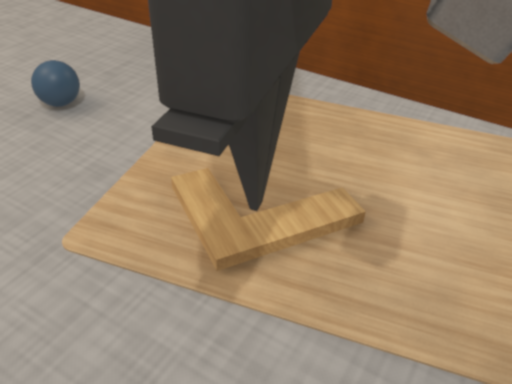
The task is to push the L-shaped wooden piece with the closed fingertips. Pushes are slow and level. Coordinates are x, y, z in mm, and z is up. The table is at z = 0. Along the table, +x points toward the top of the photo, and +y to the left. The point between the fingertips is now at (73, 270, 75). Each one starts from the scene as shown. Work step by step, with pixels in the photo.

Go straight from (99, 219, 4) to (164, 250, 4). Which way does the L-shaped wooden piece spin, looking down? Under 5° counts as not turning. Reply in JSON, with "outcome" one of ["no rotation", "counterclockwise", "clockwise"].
Center of mass: (255, 216)
Path: (334, 265) to (281, 198)
Looking along the push, its line passes 27 mm right of the center of mass.
Pushing on the right turns it counterclockwise.
Answer: {"outcome": "counterclockwise"}

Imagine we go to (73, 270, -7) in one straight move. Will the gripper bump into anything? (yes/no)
Path of the gripper's tip: (256, 206) to (252, 310)
Height above the table: 75 mm to -7 mm
After 76 mm, a finger hits the table at (255, 304).
Answer: yes

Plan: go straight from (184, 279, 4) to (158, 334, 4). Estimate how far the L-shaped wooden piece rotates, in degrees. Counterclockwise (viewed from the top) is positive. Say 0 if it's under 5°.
Center of mass: (255, 216)
Path: (242, 180) to (163, 201)
Looking along the push, its line passes 42 mm right of the center of mass.
Pushing on the right turns it counterclockwise.
Answer: 35

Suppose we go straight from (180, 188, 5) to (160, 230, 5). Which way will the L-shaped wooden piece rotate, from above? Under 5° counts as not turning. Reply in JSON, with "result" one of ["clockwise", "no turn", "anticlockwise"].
Center of mass: (255, 216)
Path: (362, 185) to (308, 201)
The line of the push goes through the center of mass.
That leaves almost no lever to turn it.
Answer: {"result": "no turn"}

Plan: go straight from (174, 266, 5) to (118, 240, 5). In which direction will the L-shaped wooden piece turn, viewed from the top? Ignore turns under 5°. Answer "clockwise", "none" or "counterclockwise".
Center of mass: (255, 216)
Path: (258, 189) to (299, 243)
Looking along the push, its line passes 16 mm left of the center of mass.
Pushing on the left turns it clockwise.
Answer: clockwise
